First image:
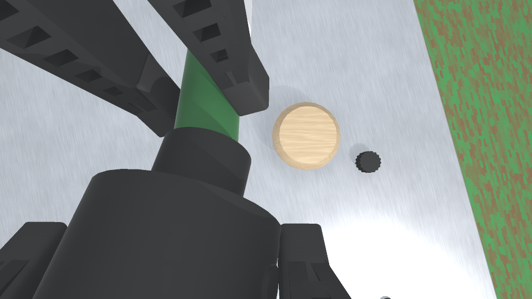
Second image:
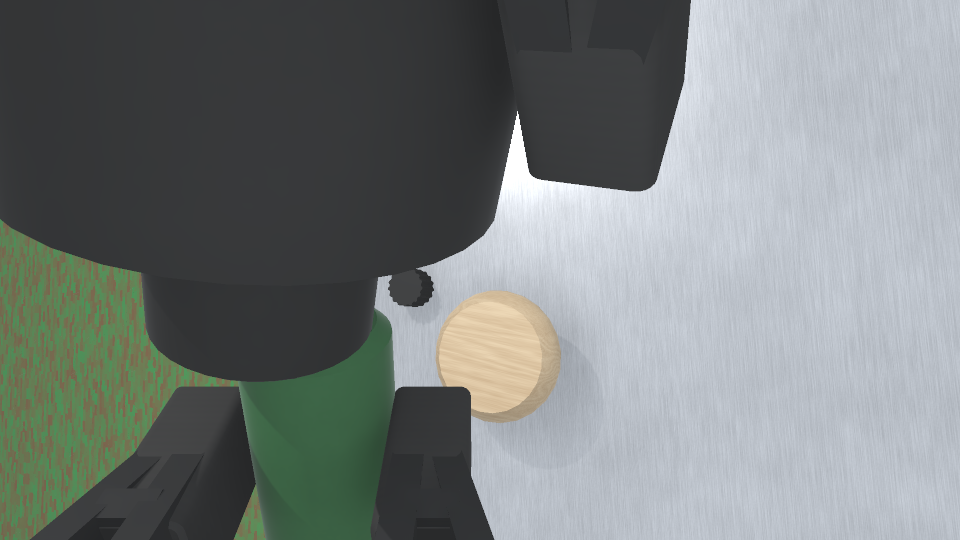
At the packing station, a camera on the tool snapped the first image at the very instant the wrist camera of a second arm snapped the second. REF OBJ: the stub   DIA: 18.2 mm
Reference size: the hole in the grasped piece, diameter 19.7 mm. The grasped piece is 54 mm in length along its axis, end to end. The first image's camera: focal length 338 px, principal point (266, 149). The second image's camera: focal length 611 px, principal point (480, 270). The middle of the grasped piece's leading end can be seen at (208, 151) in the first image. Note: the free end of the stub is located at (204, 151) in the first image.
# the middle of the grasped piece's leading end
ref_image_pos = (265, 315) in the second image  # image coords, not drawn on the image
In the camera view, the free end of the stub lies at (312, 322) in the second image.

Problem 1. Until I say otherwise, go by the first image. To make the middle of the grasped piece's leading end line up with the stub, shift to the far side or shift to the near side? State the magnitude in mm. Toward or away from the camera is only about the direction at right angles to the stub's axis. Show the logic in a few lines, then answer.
The first image: leading end at (208, 151), stub at (204, 151)
The second image: leading end at (265, 315), stub at (312, 322)
Let g be the gap along the axis, d the offset away from the first image's camera, and s the offset to the right in the first image
s ≈ 0.9 mm
In the first image it looks 0.0 mm out along the axis: 0.87 g + 0.49 d = 0.0
In the second image it looks -4.8 mm across the axis (right is positive): 0.78 d - 0.63 s = -4.8
Solving: g = 3.1 mm, d = -5.4 mm
Answer: Far side, 5.4 mm

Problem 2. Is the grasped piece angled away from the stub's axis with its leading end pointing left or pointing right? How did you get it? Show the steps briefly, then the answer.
Leading end at (208, 151)
30 mm back along its center line: (170, 270)
If it were straight, that would be at (195, 273)
The difference has a component of 25.4 px left
At about 4.77 px/mm, that's 25.4 / 4.77 = 5.3 mm
Its rear end leans asin(5.3 / 30) = 10° that way, so its leading end points right
Answer: Right

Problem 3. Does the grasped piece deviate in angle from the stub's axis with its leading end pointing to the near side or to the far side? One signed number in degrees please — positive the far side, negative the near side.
-2

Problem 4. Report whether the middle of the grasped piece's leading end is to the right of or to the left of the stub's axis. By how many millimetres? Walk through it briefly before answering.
Leading end at (208, 151), stub at (204, 151)
Gap along the axis ≈ 3.1 mm
Pushed straight on, it lands at (209, 141)
Its miss has a component of 3.4 px right
Scale that way ≈ 3.76 px/mm
Offset = 3.4 / 3.76 = 0.9 mm
Answer: Right, 0.9 mm

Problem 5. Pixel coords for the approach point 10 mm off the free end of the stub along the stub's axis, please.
(201, 184)

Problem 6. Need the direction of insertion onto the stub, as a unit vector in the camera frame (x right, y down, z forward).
[0.00, -0.86, 0.51]

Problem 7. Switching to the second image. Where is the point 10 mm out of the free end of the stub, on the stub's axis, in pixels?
(304, 242)

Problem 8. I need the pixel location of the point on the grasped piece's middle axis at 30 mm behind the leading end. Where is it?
(273, 24)

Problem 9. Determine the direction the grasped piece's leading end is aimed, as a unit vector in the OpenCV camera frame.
[-0.18, 0.87, 0.46]

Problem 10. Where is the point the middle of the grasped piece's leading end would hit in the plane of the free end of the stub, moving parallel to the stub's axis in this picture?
(269, 339)

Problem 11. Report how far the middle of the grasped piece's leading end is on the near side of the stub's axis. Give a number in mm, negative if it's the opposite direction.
2.6

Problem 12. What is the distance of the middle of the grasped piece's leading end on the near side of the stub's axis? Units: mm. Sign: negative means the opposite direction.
2.6
